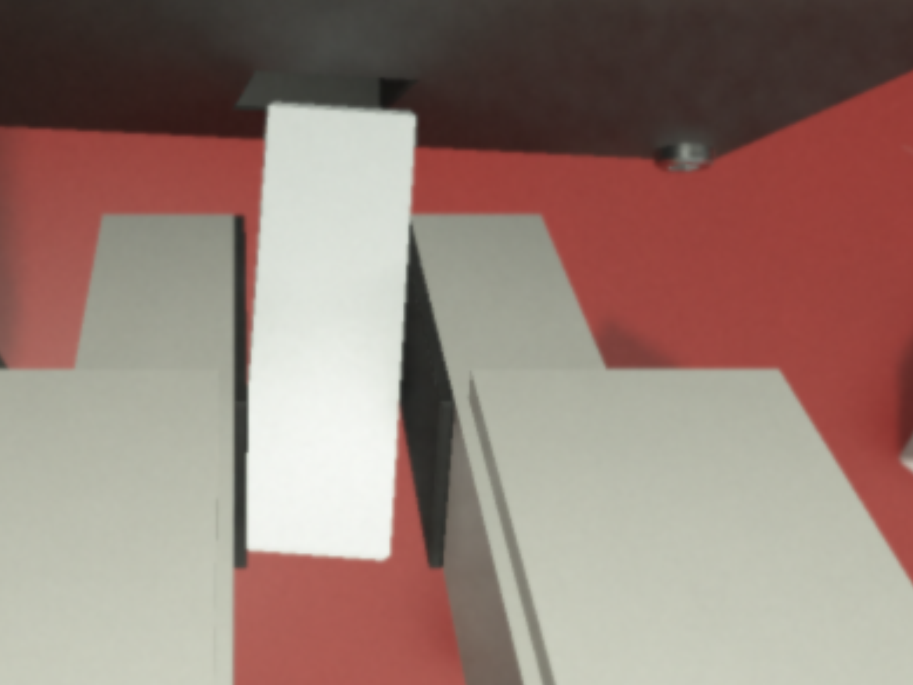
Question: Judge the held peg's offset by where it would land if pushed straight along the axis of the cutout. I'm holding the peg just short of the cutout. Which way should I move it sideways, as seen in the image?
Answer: Left.
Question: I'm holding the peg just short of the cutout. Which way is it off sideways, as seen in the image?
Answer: Right.
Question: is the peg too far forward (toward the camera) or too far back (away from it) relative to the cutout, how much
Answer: too far back, 2.7 mm
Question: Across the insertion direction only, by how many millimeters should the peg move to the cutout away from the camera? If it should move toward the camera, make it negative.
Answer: -2.7 mm
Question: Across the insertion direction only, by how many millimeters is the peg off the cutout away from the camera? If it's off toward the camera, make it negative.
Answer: +2.7 mm
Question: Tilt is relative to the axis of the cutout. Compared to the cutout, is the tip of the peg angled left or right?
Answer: Right.
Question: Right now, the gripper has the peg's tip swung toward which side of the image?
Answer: Right
